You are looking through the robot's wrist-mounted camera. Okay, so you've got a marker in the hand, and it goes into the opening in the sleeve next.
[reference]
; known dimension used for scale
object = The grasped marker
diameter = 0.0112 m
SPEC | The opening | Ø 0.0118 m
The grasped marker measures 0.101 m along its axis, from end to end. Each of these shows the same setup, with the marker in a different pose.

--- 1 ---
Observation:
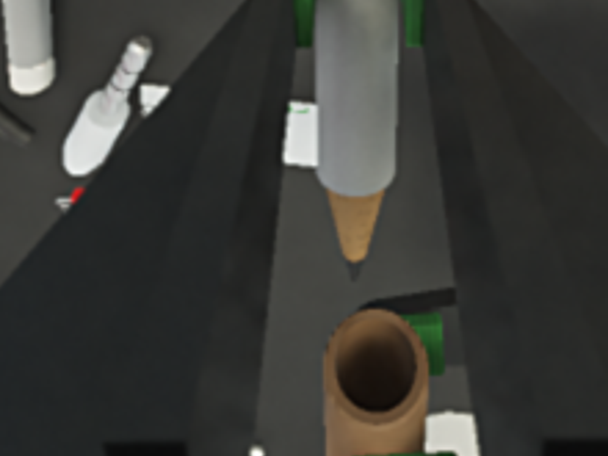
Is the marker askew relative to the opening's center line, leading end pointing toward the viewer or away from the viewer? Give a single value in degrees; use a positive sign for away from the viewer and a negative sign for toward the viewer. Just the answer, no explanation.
-9
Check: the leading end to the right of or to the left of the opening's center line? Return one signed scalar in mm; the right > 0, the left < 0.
-3.0
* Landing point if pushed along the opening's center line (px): (355, 325)

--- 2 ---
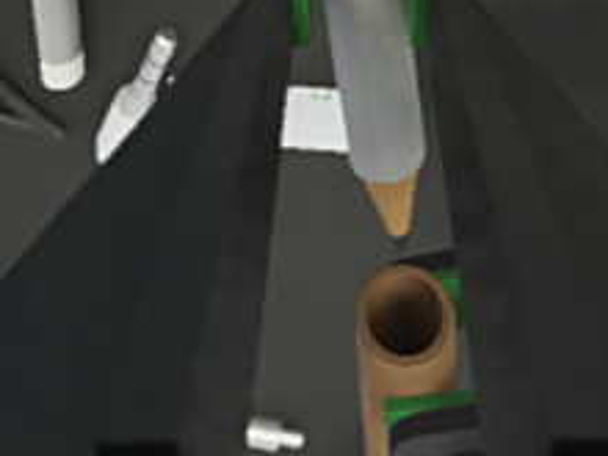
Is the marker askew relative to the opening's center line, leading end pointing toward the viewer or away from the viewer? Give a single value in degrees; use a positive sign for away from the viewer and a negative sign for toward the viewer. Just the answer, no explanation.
-4
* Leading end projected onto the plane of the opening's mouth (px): (402, 287)

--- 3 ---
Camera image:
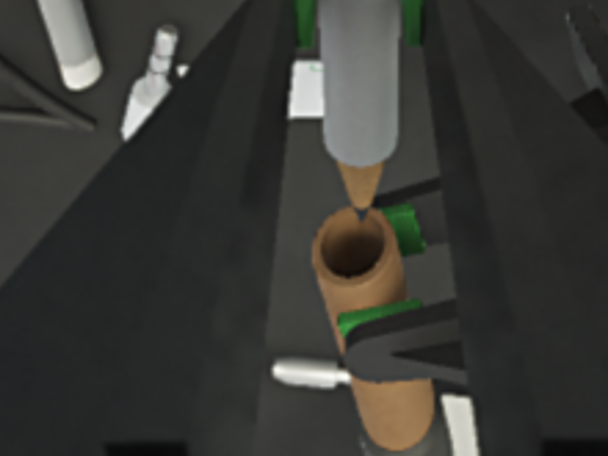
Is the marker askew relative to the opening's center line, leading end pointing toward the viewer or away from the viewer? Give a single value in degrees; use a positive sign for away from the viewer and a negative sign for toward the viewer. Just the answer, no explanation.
+3
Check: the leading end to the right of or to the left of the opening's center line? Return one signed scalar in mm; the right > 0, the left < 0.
+2.5
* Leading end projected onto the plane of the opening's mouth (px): (375, 268)

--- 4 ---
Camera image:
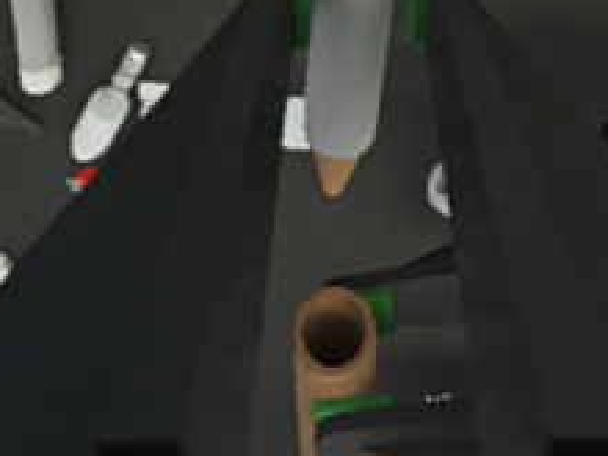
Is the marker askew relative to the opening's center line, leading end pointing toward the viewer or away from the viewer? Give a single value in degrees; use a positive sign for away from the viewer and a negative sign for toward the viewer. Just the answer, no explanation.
+2
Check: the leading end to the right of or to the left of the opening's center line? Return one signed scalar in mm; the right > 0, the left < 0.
+0.2
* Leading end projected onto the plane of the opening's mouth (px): (334, 319)

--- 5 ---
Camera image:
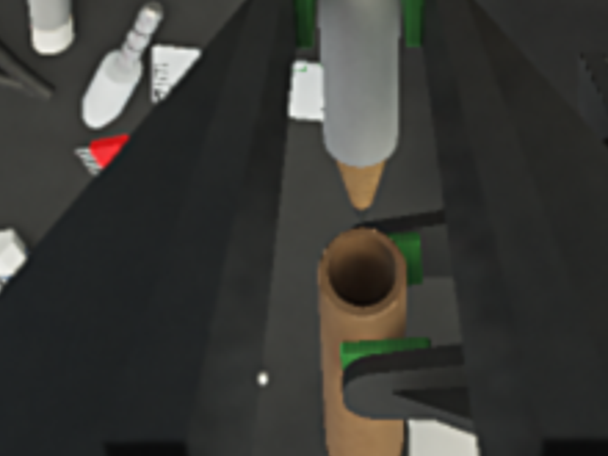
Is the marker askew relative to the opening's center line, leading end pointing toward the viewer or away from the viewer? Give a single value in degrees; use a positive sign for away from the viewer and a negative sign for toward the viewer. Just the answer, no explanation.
0
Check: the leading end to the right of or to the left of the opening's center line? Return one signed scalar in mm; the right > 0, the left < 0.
0.0
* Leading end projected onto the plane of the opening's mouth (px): (362, 269)

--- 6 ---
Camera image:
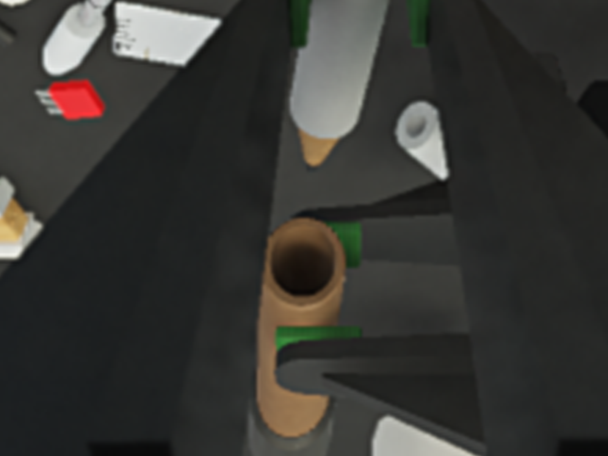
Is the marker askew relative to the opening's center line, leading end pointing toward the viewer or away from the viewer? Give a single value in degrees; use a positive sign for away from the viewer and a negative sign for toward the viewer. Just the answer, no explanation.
+4
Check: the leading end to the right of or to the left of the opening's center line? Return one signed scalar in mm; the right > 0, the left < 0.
+0.1
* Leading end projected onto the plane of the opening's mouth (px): (306, 226)

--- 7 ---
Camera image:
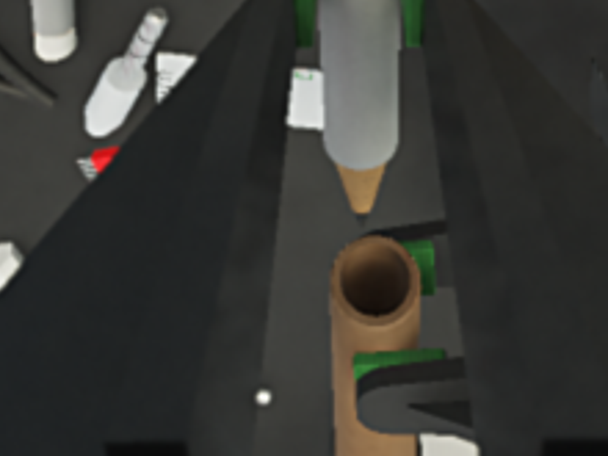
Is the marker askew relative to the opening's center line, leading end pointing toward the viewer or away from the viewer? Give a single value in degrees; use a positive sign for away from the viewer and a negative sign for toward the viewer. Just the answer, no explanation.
0
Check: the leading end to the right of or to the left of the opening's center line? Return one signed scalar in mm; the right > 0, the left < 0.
-2.1
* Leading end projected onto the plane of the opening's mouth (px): (362, 271)

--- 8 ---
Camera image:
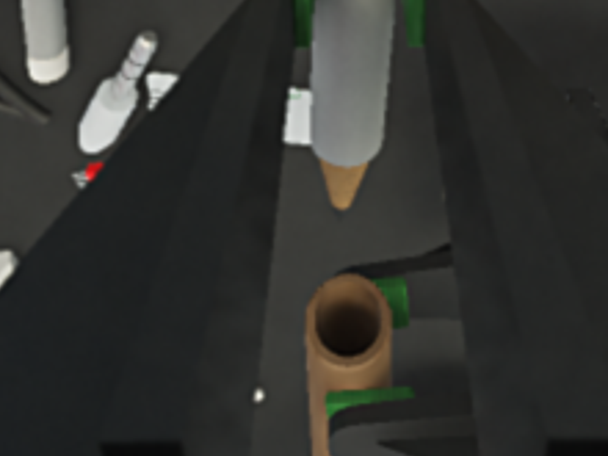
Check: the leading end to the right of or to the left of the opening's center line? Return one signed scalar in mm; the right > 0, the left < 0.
-1.0
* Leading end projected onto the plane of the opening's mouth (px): (342, 310)
